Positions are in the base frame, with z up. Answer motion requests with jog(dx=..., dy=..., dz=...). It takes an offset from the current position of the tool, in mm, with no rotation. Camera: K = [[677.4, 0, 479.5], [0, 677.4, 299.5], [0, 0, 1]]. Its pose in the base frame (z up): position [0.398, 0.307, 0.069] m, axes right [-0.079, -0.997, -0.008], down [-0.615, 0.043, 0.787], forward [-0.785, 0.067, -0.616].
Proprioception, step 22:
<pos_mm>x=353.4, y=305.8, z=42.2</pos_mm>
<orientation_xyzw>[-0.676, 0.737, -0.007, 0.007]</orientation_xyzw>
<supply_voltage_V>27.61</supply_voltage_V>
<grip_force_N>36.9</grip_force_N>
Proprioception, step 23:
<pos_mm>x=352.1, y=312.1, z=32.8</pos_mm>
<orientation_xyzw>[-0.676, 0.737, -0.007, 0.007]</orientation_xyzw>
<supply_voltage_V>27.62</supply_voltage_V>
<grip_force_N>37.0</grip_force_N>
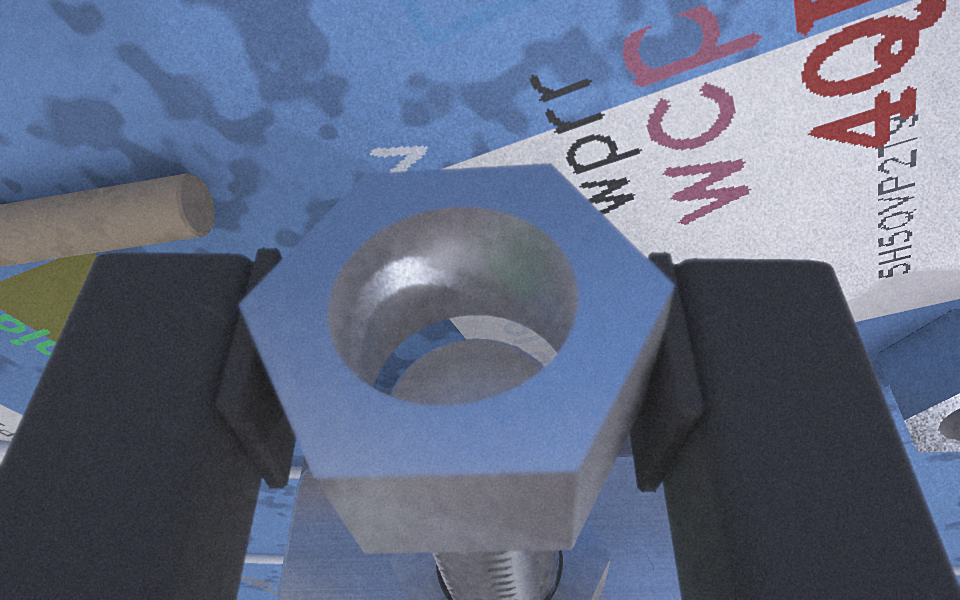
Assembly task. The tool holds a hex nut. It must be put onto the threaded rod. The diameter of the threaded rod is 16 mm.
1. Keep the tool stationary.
jog(dx=0.0, dy=0.0, dz=0.0)

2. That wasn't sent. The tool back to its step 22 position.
jog(dx=1.3, dy=-6.3, dz=9.4)

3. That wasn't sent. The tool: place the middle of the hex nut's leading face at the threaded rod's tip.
jog(dx=-2.4, dy=0.1, dz=-0.1)
